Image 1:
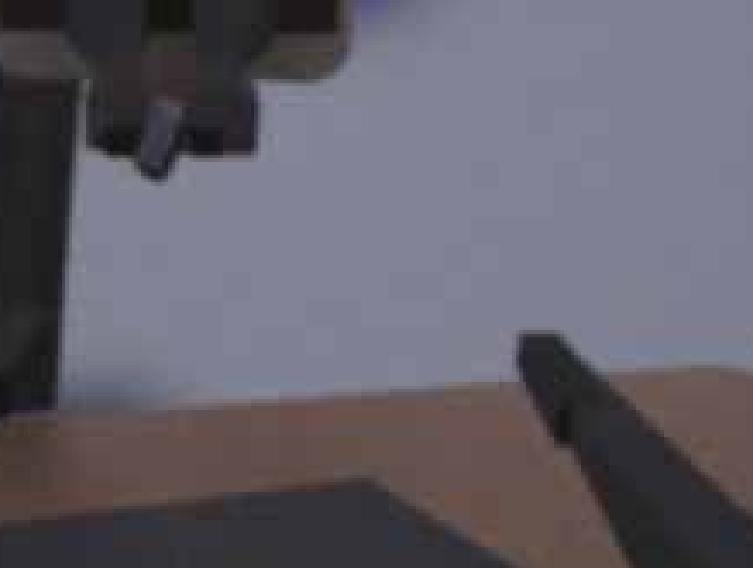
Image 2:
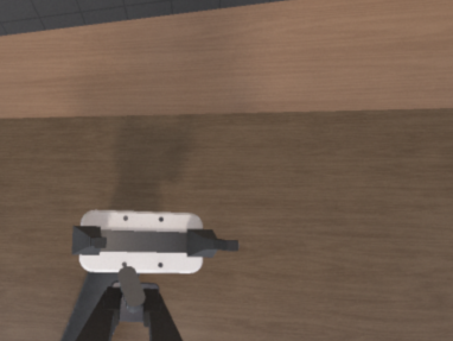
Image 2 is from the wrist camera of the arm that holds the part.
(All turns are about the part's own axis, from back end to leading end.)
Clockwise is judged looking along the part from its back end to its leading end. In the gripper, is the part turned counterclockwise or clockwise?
Counterclockwise
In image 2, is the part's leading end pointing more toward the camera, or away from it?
Away
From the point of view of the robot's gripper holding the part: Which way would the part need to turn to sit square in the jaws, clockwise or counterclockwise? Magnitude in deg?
Clockwise, 23 degrees
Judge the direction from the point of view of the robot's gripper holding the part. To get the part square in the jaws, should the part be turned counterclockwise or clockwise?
Clockwise
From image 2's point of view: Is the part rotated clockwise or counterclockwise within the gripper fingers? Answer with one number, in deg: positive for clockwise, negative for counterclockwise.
-23
